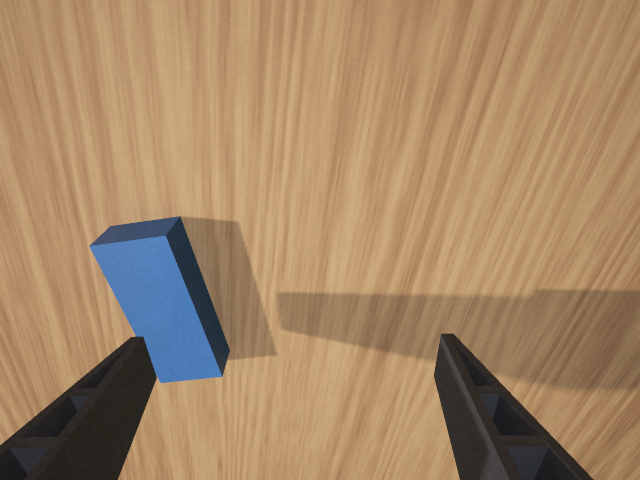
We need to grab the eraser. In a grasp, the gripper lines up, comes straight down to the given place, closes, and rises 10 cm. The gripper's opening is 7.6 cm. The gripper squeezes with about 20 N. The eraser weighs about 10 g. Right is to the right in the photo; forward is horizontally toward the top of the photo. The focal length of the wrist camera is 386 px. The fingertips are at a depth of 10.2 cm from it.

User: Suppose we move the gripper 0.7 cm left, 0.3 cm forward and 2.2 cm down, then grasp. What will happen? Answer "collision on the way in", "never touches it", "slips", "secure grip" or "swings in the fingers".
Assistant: collision on the way in
